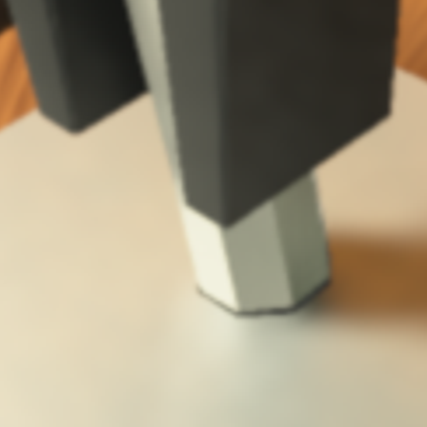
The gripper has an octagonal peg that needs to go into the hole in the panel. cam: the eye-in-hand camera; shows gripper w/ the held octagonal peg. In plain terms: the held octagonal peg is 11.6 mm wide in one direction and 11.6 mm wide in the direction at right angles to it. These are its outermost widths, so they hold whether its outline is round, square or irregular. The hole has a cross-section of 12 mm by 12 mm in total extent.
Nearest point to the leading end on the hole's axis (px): (264, 264)
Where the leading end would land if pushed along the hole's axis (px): (265, 269)
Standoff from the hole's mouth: 0.6 mm
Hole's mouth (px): (264, 269)
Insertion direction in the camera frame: [0.02, 0.72, 0.69]
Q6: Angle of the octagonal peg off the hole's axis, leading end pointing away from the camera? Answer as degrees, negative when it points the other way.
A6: -0.9
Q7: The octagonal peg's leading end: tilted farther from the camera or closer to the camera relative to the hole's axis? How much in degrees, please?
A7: Closer, 0.9 deg
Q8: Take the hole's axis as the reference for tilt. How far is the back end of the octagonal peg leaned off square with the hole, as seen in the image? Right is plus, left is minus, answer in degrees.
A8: -3.9°
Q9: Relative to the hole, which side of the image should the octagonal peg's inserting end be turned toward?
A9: Left
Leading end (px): (265, 265)
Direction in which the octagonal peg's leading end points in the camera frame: [0.09, 0.72, 0.69]
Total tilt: 4.0 deg
